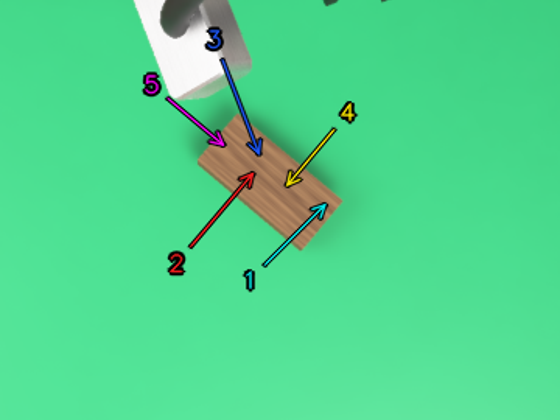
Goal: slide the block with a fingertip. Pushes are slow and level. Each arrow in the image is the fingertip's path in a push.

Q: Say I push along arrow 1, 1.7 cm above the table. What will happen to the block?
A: It slides, and turns counterclockwise by about 35° (seen from above).
